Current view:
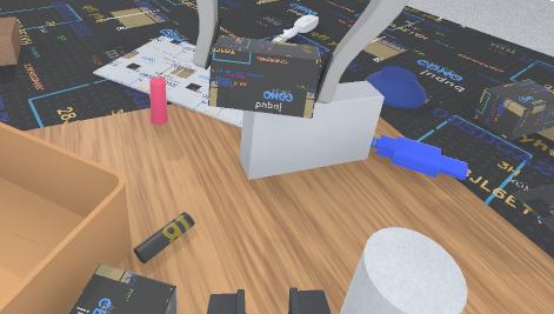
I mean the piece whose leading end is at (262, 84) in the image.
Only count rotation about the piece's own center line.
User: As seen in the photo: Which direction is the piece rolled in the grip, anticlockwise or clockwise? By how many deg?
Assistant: Anticlockwise, 10.3°
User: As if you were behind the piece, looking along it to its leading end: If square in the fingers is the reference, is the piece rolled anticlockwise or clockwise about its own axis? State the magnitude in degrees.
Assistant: Clockwise, 10.3°
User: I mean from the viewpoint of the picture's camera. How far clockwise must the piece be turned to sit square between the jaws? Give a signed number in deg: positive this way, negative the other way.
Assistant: +10.3
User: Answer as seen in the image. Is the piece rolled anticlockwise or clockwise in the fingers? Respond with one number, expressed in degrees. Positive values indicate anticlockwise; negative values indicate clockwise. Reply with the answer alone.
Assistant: +10.3
